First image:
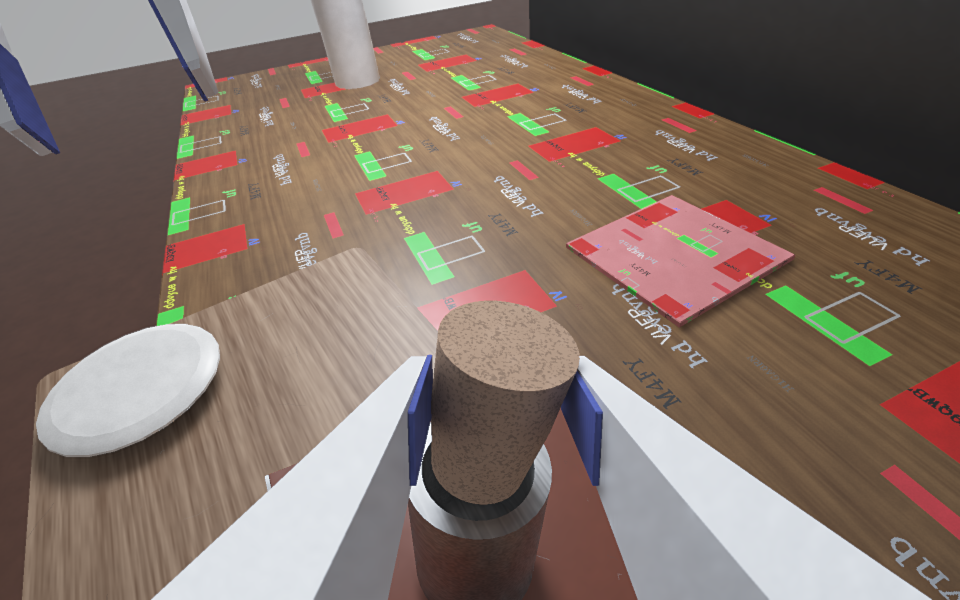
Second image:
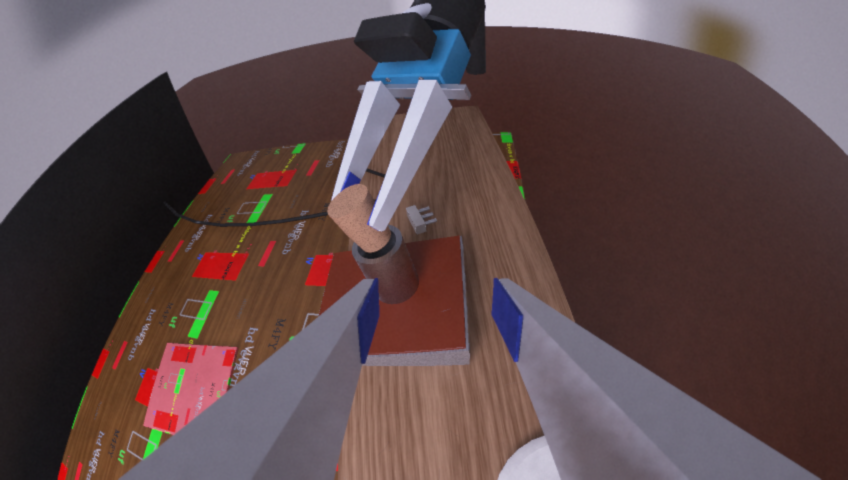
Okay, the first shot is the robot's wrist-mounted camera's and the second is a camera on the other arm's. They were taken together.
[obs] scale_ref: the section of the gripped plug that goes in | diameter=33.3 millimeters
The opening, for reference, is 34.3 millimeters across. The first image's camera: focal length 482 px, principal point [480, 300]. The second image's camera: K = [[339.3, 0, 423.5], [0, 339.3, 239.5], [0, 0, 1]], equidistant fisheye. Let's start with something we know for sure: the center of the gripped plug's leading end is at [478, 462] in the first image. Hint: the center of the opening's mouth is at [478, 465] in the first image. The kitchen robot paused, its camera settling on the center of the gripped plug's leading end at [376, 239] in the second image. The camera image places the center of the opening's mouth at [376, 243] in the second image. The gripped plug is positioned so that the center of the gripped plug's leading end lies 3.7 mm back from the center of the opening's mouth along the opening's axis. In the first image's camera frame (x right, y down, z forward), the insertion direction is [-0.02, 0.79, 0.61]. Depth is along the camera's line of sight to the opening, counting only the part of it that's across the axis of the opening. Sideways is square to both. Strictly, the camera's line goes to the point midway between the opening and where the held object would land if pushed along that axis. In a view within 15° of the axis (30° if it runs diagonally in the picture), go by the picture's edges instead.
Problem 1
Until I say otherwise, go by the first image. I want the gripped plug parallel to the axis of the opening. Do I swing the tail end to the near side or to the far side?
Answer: near side
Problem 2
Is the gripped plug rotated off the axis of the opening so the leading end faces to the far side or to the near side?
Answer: near side
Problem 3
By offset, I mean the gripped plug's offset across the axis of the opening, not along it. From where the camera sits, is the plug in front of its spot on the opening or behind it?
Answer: in front
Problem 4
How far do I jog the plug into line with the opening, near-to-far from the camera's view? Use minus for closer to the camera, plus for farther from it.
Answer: +1.3 mm
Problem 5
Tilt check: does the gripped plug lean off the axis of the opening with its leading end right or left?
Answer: left
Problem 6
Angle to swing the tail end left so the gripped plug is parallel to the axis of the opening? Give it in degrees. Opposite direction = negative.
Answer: 8
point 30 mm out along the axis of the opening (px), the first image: [480, 400]
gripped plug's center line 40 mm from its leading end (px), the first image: [504, 358]
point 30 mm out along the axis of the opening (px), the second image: [364, 217]
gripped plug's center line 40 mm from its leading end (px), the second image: [351, 205]
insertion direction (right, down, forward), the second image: [0.22, 0.67, 0.70]
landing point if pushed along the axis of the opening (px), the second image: [377, 242]
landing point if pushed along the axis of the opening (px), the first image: [477, 469]
